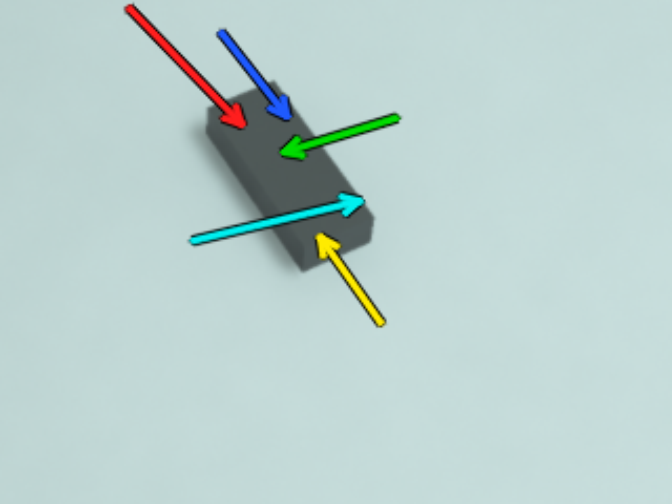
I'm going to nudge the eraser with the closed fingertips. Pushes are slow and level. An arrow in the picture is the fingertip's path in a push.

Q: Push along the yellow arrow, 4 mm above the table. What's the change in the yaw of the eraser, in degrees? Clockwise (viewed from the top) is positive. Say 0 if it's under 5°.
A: 0
